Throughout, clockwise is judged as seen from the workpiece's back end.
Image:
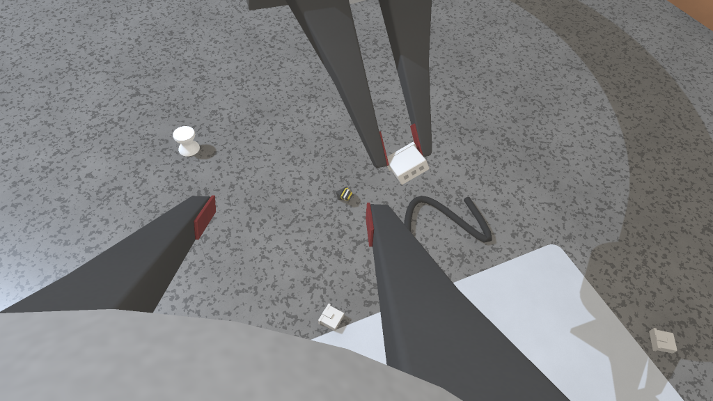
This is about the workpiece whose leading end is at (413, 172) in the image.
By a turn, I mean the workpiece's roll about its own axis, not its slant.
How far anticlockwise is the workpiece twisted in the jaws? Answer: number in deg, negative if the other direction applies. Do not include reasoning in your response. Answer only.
-21.4

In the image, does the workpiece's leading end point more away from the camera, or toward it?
toward

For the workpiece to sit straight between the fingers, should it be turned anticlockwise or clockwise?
anticlockwise
